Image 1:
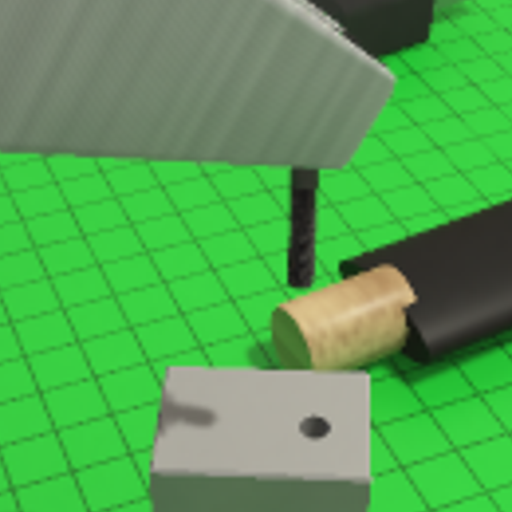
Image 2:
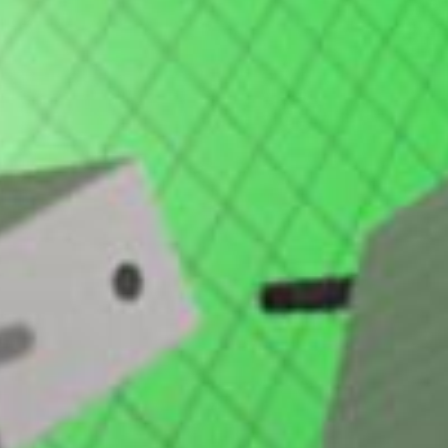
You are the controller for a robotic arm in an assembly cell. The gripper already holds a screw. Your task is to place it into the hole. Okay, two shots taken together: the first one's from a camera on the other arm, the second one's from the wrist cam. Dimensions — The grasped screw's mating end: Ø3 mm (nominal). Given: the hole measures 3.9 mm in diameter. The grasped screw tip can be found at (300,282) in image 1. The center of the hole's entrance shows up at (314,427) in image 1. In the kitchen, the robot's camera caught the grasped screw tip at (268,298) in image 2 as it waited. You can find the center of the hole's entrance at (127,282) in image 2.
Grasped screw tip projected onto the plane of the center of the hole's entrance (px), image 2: (116,301)
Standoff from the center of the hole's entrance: 24.0 mm
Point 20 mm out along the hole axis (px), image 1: (319,304)
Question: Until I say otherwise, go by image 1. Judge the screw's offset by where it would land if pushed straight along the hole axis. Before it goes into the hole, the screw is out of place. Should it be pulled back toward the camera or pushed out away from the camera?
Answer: Pushed out
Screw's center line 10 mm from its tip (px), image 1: (303,207)
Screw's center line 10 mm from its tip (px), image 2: (342,293)
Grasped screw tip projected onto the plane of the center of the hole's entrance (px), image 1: (297,432)
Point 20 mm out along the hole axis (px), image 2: (252,277)
